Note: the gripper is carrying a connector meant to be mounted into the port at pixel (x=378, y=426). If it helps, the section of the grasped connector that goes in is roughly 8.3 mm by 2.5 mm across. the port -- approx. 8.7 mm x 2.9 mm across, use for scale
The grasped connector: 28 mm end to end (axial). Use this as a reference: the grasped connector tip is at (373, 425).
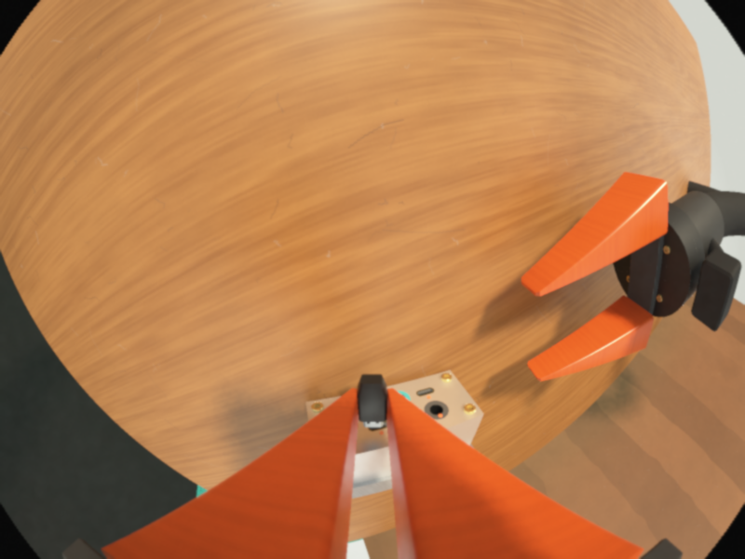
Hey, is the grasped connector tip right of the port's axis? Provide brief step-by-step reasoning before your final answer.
Tip at (373, 425), port at (378, 426)
Gap along the axis ≈ 7.6 mm
Pushed straight in, it lands at (373, 434)
Its miss has a component of 5.4 px left
Scale that way ≈ 2.21 px/mm
Offset = 5.4 / 2.21 = 2.4 mm
=> No

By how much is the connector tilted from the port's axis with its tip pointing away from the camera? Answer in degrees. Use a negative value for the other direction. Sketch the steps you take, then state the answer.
If it were straight, the connector would be seen about 35° from end-on
It's seen about 38° from end-on
Its rear end leans 38 - 35 = 3° away from the camera, so its tip points towards the camera
=> -3

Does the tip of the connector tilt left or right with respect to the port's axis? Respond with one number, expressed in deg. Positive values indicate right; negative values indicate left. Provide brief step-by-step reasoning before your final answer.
Tip at (373, 425)
20 mm back along its center line: (372, 393)
If it were straight, that would be at (372, 395)
The difference has a component of 0.7 px left
At about 2.64 px/mm, that's 0.7 / 2.64 = 0.3 mm
Its rear end leans asin(0.3 / 20) = 1° that way, so its tip points right
=> 1

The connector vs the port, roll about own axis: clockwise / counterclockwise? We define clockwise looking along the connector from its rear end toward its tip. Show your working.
Across its tip, its midline runs from (363, 425) to (382, 425)
Matched to the port, that would run from (363, 427) to (382, 423)
So it's rolled about 16° clockwise
=> Clockwise

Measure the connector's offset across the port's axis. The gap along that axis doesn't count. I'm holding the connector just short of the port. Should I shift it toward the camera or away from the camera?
I should shift it away from the camera.

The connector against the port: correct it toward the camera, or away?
away

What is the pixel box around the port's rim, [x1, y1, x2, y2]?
[369, 422, 387, 429]

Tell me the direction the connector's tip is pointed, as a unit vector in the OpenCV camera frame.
[0.02, 0.93, 0.36]

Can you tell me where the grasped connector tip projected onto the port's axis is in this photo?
(378, 416)
